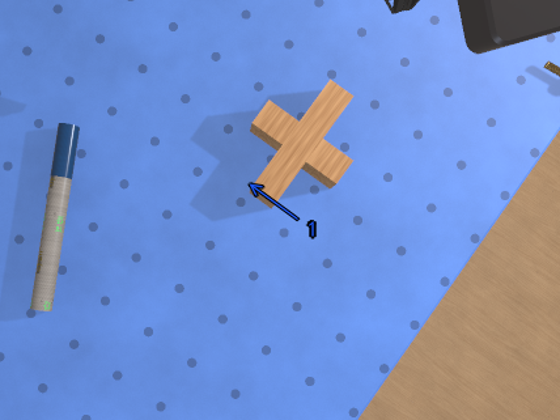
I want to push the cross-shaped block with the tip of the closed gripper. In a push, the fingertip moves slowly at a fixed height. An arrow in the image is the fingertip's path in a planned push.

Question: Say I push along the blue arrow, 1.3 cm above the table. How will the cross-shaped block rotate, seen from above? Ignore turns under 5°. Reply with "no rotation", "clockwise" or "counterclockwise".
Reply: clockwise
